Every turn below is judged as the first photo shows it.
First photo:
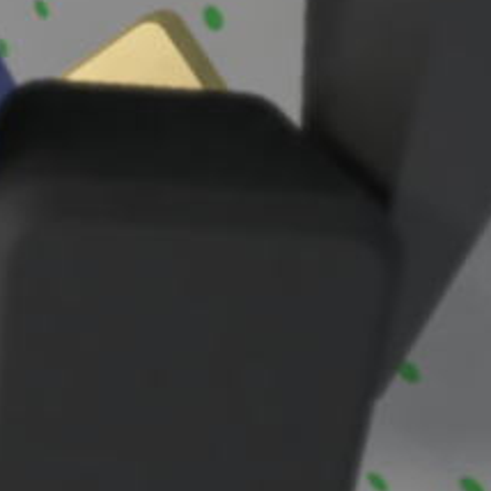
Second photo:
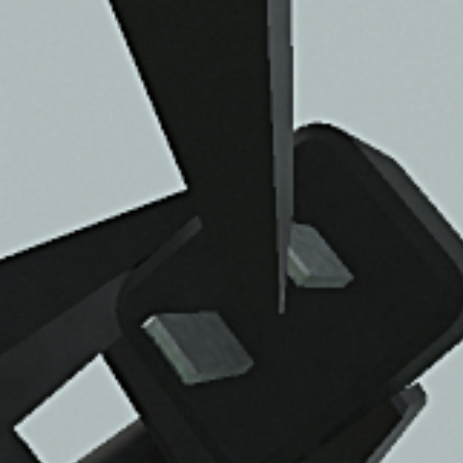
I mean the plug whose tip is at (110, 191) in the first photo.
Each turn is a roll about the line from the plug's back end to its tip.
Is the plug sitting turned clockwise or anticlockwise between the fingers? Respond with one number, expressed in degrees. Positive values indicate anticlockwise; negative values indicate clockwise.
-4
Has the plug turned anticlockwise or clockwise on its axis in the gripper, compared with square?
Clockwise
